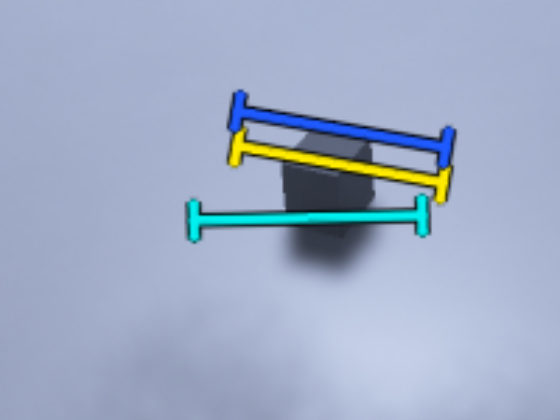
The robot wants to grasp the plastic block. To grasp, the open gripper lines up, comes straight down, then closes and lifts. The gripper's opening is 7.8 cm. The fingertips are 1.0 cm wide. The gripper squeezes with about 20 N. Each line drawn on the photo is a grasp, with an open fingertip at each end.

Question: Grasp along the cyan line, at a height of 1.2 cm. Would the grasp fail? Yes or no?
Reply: Yes
